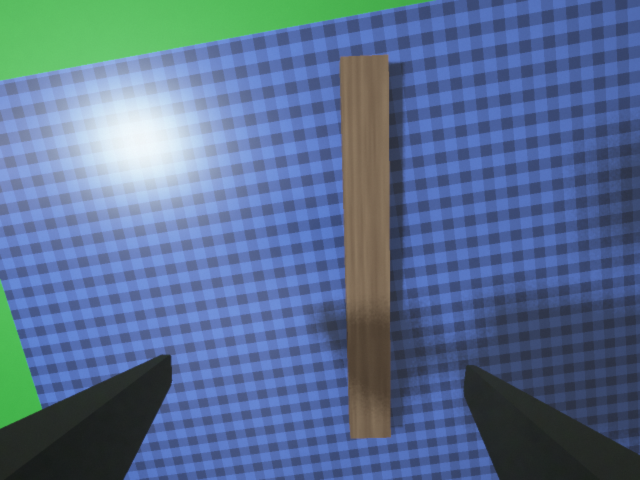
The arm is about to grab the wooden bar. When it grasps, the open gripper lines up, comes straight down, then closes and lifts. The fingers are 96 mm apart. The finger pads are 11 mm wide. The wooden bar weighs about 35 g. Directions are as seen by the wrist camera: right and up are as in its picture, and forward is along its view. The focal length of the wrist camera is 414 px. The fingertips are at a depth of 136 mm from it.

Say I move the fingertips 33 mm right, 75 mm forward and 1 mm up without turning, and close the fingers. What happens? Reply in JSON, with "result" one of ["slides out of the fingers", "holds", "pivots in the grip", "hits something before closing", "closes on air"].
{"result": "holds"}
